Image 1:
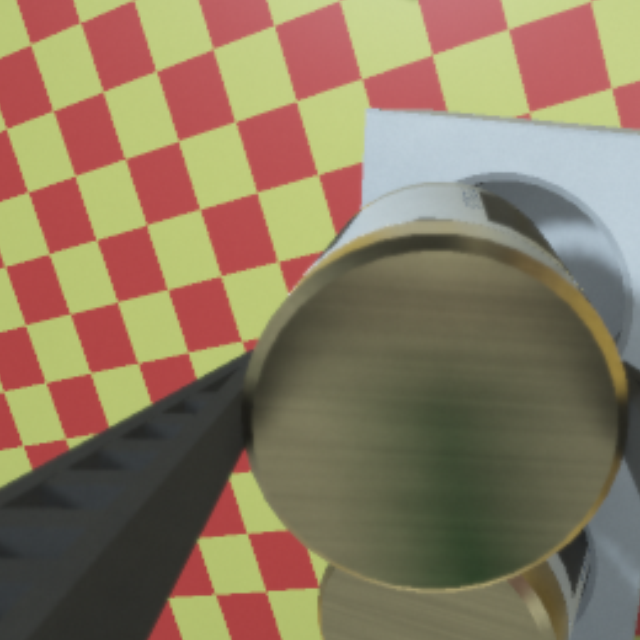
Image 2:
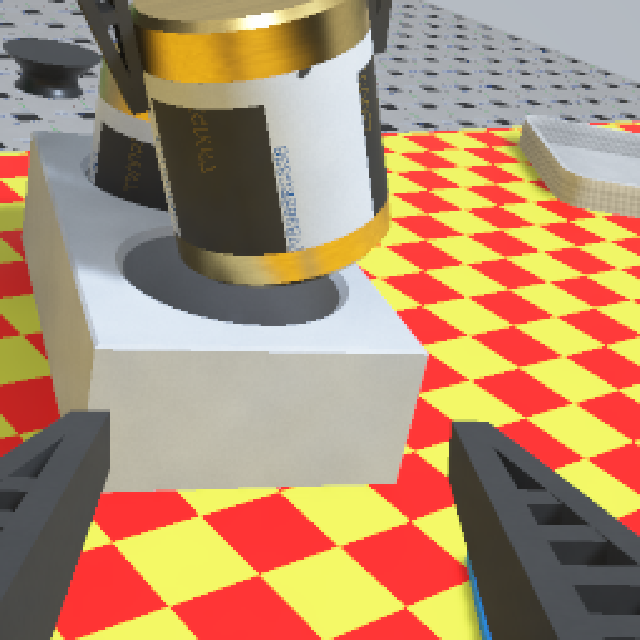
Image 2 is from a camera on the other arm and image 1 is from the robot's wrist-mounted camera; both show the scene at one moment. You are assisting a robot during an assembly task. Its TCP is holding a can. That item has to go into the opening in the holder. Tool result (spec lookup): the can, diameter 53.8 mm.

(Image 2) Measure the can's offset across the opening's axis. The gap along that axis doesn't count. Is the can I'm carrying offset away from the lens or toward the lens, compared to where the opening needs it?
It's offset away from the lens.
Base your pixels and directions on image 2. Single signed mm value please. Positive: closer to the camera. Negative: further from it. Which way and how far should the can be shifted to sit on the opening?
3.4
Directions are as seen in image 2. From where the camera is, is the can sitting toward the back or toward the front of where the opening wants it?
back
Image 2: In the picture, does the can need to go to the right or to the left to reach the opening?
It needs to go to the left.
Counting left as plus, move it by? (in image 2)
11.0 mm
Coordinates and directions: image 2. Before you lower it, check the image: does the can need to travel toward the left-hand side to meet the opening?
Yes
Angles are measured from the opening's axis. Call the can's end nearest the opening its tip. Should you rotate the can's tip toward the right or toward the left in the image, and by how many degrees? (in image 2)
Toward the left, 18.0°
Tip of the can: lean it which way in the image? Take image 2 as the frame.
Left
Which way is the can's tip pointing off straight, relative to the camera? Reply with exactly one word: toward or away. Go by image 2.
away
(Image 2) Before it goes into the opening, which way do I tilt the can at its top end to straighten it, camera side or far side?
Far side
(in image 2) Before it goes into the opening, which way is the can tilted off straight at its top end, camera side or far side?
Camera side
